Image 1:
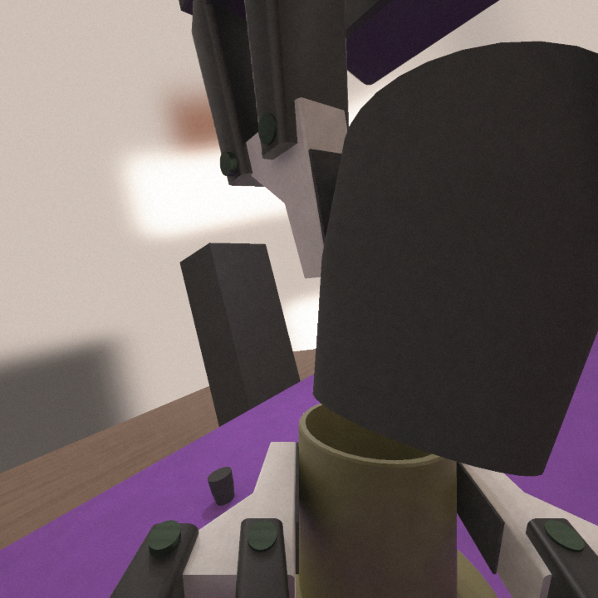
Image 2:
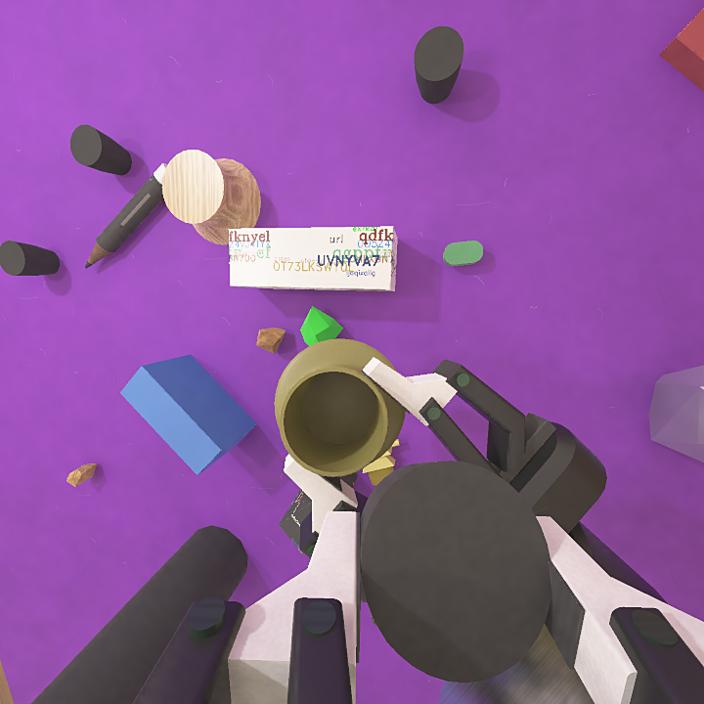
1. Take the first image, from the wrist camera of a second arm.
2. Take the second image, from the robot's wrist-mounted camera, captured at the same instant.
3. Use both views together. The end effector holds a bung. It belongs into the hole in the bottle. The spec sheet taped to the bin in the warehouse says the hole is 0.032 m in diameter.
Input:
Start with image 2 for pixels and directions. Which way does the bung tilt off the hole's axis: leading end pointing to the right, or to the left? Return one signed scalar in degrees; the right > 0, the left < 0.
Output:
-6

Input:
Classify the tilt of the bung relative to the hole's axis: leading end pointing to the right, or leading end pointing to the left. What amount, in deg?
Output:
left, 6 degrees

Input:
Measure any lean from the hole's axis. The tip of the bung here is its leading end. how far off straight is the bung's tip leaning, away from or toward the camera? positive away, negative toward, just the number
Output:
+15°

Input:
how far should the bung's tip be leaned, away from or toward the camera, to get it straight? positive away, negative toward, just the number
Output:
-15°

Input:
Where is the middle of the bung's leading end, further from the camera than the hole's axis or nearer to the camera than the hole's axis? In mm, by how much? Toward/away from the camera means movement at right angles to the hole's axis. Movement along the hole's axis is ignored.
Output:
further, 26.5 mm

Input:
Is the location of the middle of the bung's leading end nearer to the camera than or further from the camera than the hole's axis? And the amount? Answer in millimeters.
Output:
further, 26.5 mm
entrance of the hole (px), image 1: x=372, y=422
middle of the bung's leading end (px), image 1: x=410, y=420
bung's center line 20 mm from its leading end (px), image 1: x=439, y=267
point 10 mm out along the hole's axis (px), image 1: x=372, y=380
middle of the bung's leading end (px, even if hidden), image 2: x=410, y=520
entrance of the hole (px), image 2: x=333, y=421
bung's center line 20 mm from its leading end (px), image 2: x=432, y=539
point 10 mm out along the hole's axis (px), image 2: x=331, y=428
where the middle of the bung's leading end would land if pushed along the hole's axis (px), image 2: x=403, y=498
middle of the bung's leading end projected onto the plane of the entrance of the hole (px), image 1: x=411, y=535
